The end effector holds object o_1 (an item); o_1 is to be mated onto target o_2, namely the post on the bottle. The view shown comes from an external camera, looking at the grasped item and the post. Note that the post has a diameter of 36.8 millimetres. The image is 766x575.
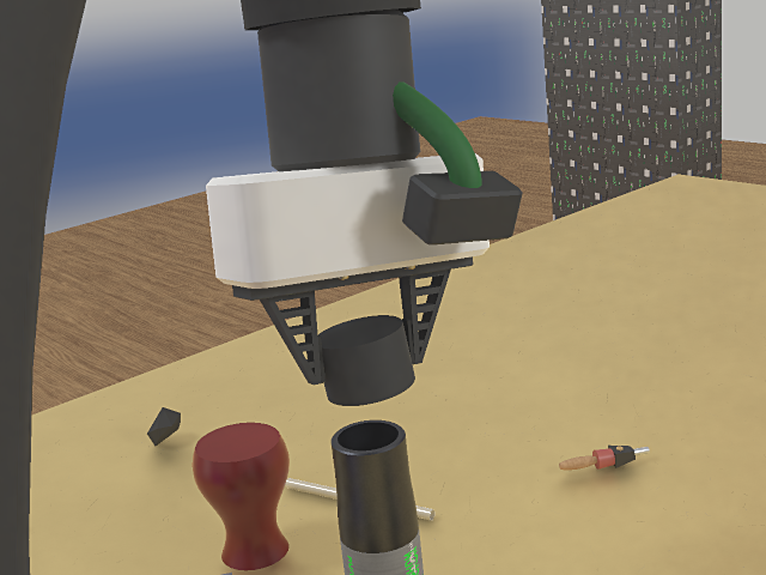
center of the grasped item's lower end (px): [371, 387]
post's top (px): [368, 436]
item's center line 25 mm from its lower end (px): [359, 338]
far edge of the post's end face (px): [366, 420]
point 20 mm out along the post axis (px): [363, 399]
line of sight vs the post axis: 63 degrees
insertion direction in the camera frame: [0.10, 0.94, 0.32]
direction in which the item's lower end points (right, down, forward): [0.22, 0.94, 0.25]
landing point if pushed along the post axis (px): [378, 446]

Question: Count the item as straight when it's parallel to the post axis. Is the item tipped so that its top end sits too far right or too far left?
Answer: left

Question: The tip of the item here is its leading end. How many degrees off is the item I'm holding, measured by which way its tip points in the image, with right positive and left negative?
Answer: 6°

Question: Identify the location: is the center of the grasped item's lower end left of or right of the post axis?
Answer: right

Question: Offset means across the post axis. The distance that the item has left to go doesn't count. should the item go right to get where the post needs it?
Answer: no

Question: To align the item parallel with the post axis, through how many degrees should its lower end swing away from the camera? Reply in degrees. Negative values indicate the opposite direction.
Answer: 4

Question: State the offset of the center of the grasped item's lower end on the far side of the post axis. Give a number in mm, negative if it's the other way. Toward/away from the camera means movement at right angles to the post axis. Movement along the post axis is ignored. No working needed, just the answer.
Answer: -12

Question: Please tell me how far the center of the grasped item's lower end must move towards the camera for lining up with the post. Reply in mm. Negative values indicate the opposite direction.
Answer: -12
